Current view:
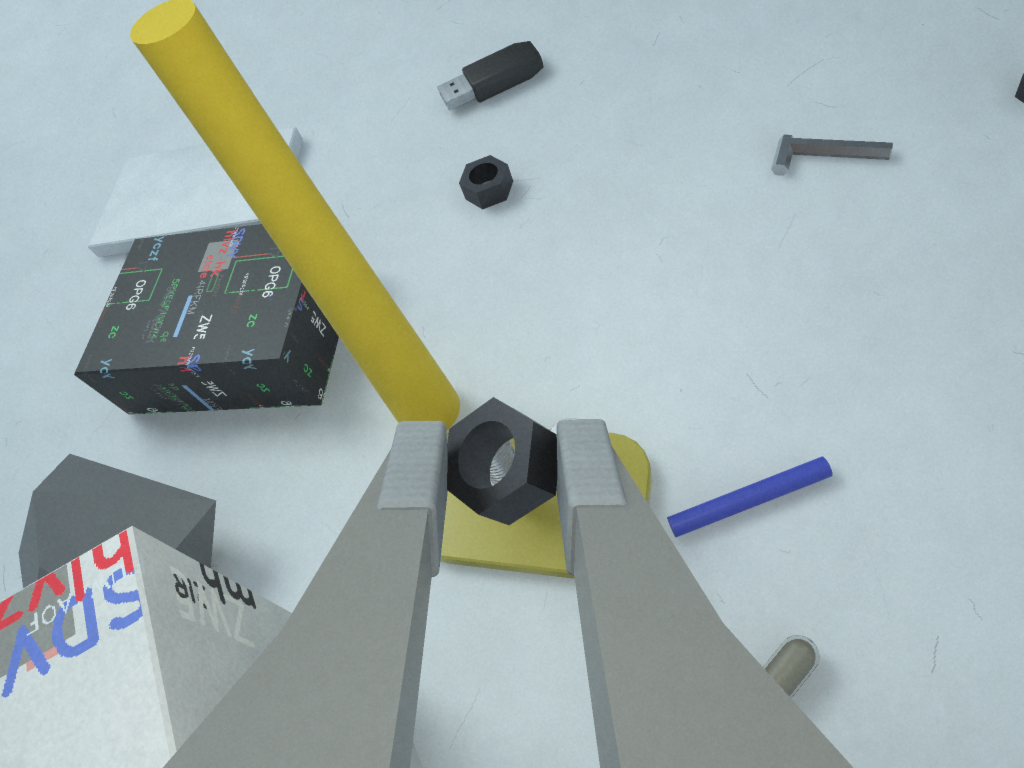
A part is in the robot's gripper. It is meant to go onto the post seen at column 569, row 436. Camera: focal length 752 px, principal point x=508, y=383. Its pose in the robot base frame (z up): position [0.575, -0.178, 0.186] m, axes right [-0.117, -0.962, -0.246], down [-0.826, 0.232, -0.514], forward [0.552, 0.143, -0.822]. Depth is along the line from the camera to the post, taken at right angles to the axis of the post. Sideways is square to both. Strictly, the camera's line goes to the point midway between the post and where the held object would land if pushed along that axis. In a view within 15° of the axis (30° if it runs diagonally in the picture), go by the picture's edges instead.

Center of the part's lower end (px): x=516, y=468
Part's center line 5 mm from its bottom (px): x=499, y=460
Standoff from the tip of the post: 39.3 mm
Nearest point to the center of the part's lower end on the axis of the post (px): x=529, y=335
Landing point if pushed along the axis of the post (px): x=562, y=549
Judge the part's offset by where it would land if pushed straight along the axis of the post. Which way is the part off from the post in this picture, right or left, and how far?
Left, 11.4 mm
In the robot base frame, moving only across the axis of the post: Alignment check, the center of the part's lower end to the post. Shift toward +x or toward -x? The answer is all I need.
+x
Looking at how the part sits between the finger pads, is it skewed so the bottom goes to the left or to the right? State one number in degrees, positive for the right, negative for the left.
34
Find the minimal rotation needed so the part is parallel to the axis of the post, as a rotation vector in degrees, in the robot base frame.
[21, 4, 0]
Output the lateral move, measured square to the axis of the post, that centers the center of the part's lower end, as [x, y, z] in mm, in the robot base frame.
[25.3, -5.6, 0.0]
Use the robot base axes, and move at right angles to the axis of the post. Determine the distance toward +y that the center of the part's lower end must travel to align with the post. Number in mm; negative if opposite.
-5.6
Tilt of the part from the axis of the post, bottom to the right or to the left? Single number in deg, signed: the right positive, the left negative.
21
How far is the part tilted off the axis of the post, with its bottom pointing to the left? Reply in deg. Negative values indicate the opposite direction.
-21
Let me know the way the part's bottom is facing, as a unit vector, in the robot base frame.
[0.07, -0.35, -0.93]
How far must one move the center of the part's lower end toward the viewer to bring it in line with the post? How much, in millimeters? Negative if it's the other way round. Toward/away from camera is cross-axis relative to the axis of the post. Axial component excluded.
-23.3
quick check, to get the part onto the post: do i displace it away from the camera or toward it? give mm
away from the camera, 23.3 mm
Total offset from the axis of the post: 25.9 mm
